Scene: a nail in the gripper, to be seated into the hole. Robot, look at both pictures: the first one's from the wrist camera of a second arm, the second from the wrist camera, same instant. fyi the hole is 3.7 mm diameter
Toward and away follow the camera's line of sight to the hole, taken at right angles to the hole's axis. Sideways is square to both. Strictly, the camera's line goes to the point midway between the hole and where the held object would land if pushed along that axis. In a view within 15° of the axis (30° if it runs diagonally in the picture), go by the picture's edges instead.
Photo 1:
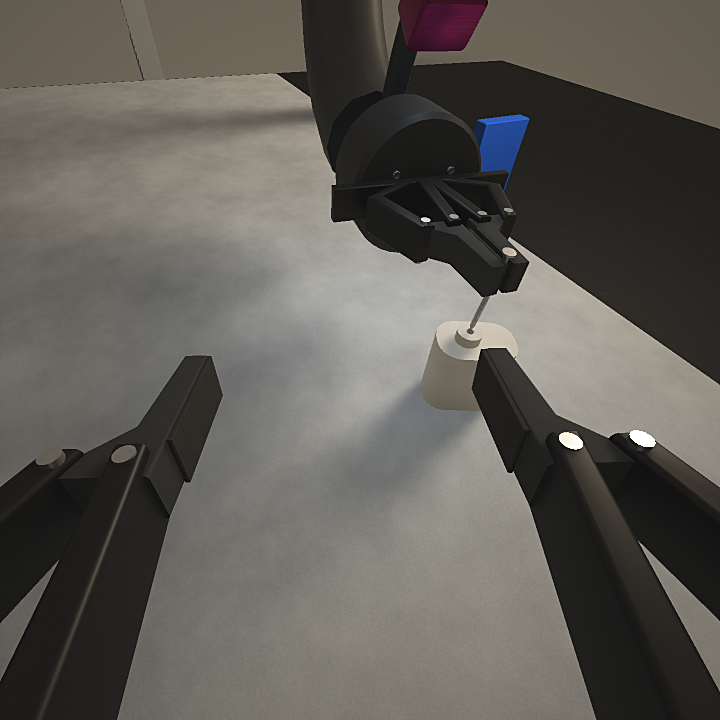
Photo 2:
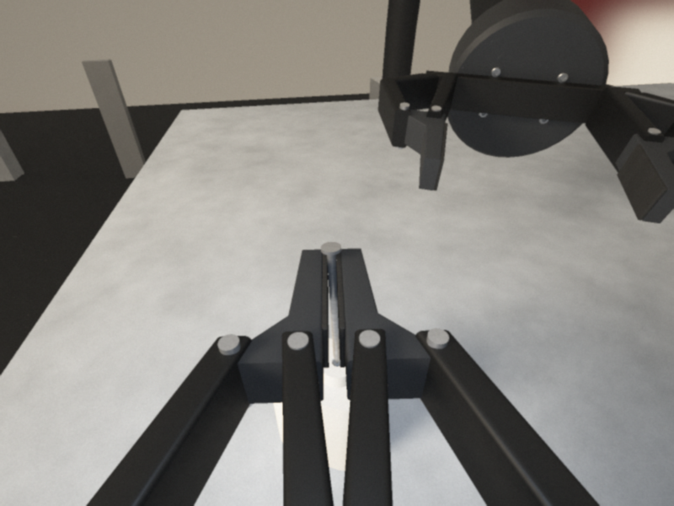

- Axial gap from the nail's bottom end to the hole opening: 0.2 mm
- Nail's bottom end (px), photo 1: (469,330)
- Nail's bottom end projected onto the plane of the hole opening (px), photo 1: (469,330)
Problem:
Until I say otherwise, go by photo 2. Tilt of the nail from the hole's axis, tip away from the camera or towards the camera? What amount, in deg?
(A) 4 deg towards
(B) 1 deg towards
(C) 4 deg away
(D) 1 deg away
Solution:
A
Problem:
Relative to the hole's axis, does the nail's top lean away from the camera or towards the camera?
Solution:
Away
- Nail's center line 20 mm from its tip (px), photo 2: (335,322)
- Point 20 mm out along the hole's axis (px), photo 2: (336,324)
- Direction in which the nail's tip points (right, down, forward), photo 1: [-0.09, 0.62, 0.78]
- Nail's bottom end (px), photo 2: (337,363)
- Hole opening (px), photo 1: (470,331)
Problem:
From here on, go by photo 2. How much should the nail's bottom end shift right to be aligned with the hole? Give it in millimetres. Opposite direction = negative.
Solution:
0.0
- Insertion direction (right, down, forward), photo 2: [0.01, 0.82, 0.58]
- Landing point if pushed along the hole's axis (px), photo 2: (337,363)
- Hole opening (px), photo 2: (337,362)
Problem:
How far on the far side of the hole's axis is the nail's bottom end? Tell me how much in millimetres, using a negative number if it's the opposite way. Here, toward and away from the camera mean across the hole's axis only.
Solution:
-0.6
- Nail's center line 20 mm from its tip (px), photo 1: (483,302)
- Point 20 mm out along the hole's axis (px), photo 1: (481,301)
